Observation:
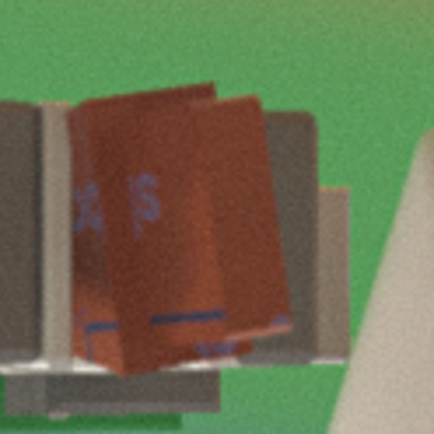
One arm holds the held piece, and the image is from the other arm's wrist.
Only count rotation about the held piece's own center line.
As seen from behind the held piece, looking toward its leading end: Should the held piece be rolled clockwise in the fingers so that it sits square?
No
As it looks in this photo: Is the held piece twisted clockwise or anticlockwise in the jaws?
Anticlockwise
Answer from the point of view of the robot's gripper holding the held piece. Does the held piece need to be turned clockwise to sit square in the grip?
No
